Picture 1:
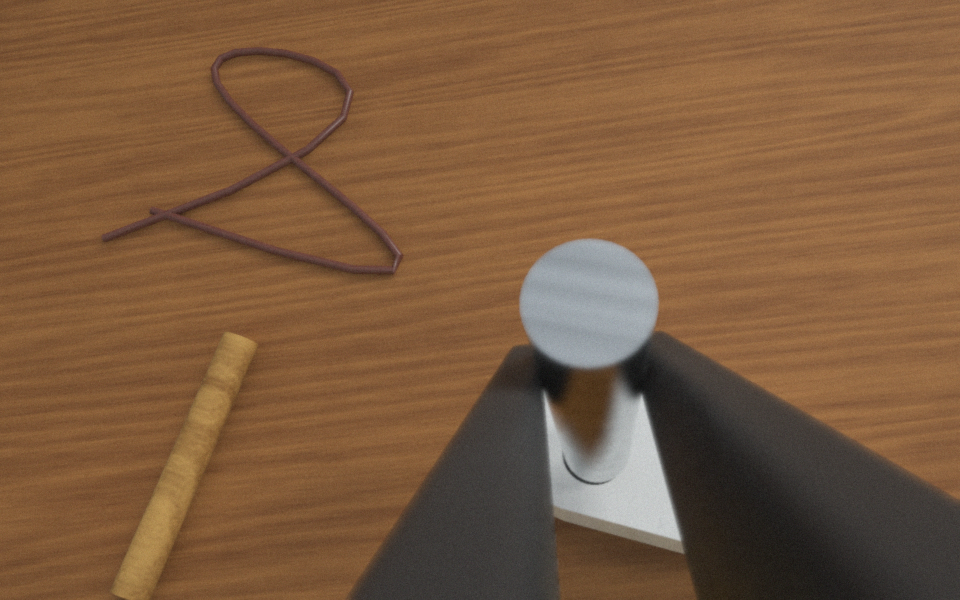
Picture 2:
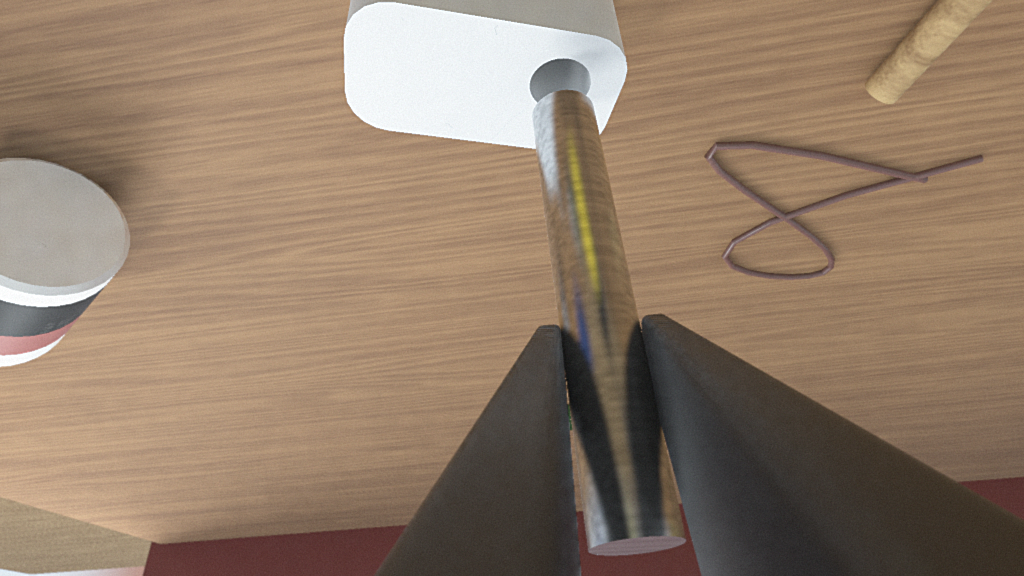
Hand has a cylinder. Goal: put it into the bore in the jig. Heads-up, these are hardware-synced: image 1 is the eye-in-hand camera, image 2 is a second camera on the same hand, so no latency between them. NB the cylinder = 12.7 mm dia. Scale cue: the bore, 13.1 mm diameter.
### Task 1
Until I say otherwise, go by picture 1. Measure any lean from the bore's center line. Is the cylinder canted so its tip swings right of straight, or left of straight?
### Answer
Right

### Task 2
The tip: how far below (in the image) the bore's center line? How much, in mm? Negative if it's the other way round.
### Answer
1

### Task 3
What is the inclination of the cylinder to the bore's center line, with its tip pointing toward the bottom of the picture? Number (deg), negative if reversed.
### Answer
0.7

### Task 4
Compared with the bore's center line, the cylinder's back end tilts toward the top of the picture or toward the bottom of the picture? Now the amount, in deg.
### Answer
up, 0.7°
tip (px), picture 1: (596, 449)
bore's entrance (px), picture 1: (593, 452)
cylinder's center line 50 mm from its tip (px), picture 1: (592, 385)
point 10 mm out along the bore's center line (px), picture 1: (594, 444)
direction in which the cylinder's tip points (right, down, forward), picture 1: [0.15, 0.35, 0.92]
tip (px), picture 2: (563, 115)
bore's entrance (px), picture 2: (560, 84)
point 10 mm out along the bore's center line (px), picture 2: (564, 116)
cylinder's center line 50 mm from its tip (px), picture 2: (600, 332)
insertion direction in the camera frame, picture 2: [-0.04, -0.84, 0.55]
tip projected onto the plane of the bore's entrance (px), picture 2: (558, 81)
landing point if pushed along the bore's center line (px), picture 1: (595, 457)
